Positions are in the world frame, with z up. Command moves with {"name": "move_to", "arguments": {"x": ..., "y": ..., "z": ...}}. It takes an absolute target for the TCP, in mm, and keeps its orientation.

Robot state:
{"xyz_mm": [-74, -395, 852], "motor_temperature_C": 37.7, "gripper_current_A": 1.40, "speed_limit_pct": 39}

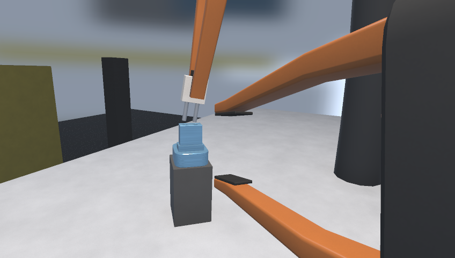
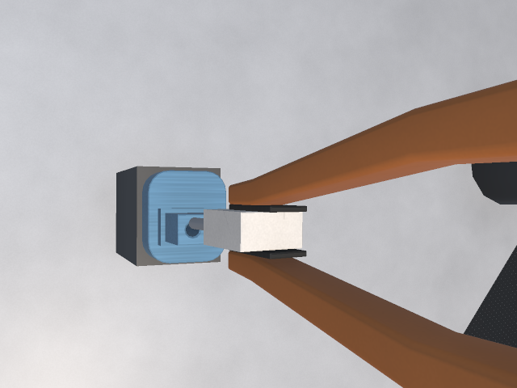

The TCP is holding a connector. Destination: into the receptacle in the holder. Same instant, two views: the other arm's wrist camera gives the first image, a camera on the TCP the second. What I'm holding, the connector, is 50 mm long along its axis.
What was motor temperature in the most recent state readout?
37.7 C
